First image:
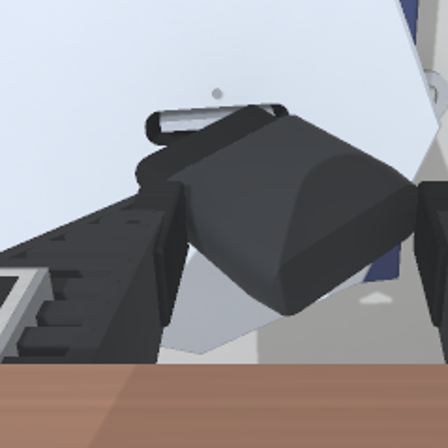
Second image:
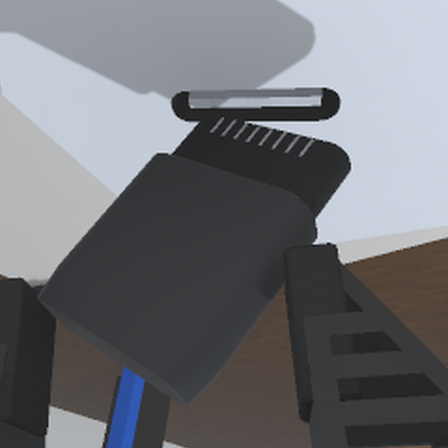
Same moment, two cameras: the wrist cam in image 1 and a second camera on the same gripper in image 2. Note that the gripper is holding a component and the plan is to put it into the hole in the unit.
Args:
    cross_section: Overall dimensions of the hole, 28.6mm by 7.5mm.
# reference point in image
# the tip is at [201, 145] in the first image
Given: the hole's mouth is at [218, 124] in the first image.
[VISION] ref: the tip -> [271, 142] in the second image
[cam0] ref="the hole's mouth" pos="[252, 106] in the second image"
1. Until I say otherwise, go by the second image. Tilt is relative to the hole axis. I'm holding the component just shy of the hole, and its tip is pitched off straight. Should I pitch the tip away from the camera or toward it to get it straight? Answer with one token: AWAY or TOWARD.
AWAY
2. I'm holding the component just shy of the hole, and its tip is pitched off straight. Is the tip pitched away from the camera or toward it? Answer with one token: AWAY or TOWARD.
TOWARD
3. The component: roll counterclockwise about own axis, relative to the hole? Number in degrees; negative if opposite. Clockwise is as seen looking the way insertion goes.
+11
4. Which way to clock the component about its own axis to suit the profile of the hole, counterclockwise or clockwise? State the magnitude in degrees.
clockwise, 11°
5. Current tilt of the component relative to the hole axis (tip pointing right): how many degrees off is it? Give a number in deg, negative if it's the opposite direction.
+27
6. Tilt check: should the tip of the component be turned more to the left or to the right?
left
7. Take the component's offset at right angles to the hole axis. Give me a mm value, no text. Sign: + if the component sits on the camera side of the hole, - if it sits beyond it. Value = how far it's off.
1.0
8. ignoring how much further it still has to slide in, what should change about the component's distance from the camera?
make it farther
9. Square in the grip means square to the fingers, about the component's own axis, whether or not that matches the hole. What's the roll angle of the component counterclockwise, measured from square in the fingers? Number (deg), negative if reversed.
+10
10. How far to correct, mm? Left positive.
3.9 mm
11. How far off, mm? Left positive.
-3.9 mm
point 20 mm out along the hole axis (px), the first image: [228, 168]
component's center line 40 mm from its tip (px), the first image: [340, 240]
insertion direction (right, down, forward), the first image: [-0.18, -0.44, 0.88]
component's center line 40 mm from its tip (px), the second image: [118, 334]
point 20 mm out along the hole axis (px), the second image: [239, 204]
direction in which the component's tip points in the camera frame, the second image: [0.60, -0.76, 0.25]
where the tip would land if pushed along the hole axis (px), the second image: [276, 103]
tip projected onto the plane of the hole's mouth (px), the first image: [198, 128]
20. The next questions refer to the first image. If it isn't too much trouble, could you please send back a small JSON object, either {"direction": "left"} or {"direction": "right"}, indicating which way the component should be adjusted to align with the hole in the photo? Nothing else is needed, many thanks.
{"direction": "right"}
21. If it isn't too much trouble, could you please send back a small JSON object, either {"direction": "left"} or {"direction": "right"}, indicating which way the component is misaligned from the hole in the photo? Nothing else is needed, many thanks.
{"direction": "left"}
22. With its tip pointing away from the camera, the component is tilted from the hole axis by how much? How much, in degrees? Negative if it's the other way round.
-5
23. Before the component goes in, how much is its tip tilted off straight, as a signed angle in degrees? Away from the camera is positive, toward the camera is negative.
-5°
